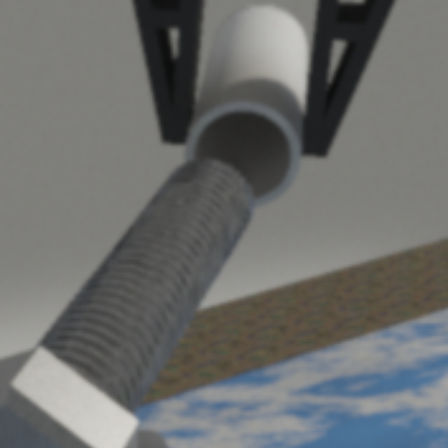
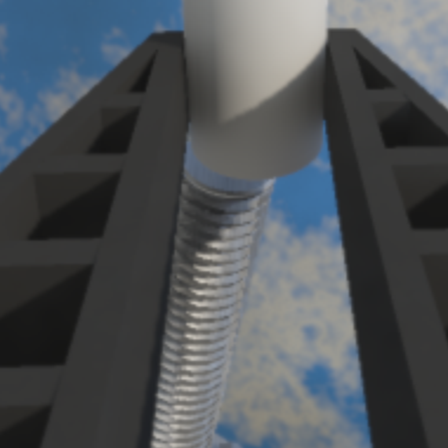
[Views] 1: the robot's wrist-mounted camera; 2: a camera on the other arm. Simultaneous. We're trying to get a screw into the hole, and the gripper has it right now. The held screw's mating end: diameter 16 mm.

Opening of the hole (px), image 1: (242, 156)
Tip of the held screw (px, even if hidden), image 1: (209, 200)
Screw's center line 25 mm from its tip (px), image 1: (164, 264)
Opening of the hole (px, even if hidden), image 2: (257, 138)
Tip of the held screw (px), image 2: (228, 161)
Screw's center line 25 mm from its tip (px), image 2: (204, 277)
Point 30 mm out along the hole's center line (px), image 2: (259, 290)
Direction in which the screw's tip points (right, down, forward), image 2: [0.20, -0.87, -0.45]
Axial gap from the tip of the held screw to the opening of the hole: 7.8 mm
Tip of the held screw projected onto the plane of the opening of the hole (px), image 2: (226, 119)
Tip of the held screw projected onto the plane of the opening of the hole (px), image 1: (212, 182)
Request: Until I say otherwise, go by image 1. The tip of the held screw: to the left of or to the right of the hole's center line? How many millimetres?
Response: 4.1 mm left
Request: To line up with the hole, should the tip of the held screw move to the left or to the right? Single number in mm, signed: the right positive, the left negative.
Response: 4.1
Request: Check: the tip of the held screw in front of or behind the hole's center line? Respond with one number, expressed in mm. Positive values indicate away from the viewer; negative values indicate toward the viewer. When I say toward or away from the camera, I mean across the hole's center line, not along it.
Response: 5.5
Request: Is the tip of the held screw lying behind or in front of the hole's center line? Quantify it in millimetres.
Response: 5.5 mm behind
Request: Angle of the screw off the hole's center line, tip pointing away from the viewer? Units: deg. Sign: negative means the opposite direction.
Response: -1
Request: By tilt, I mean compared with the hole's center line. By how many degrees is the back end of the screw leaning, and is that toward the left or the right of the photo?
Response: 11°, toward the left.
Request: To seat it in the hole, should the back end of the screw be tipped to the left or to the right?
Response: right
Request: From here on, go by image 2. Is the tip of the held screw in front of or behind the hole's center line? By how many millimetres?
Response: 5.3 mm behind
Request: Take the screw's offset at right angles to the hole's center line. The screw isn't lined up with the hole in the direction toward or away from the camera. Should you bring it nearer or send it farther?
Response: Nearer
